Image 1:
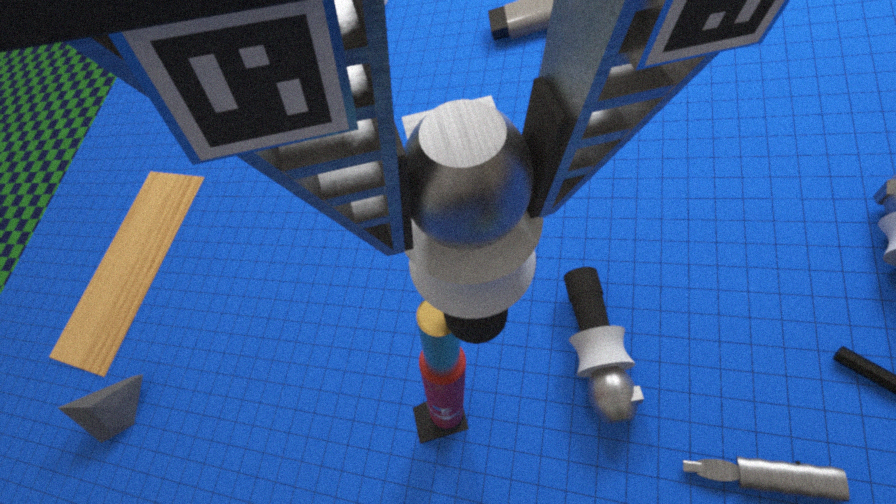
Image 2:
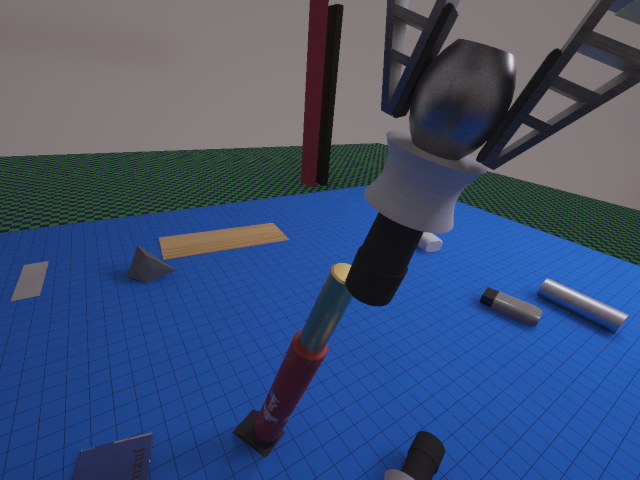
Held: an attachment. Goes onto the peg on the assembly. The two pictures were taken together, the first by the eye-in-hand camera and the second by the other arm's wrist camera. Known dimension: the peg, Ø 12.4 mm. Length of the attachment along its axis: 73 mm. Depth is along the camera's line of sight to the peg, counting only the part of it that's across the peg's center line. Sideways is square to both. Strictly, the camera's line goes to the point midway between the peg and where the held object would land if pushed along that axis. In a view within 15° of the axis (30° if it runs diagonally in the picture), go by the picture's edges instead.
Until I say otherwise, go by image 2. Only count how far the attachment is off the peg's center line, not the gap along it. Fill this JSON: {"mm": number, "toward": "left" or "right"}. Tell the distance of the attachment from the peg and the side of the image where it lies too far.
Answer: {"mm": 9.2, "toward": "right"}
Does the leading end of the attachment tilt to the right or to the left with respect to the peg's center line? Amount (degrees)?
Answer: Right, 4°
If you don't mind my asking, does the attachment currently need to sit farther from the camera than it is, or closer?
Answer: farther
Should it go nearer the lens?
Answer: No
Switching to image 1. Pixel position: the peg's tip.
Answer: [438, 314]
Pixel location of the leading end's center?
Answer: [475, 313]
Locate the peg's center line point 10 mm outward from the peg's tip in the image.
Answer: [437, 299]
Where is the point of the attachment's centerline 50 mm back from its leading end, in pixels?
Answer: [468, 216]
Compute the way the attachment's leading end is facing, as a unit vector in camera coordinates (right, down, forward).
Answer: [0.09, 0.47, 0.88]
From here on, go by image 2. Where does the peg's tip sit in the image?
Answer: [347, 272]
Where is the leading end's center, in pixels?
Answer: [368, 288]
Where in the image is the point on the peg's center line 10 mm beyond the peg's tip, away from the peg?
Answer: [358, 252]
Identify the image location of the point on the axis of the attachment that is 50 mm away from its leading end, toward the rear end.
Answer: [435, 149]
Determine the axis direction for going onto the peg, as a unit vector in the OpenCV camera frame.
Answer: [-0.32, 0.76, 0.57]
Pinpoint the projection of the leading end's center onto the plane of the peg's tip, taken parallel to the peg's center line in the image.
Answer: [366, 291]
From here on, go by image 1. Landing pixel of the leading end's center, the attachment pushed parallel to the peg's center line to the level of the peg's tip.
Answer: [475, 315]
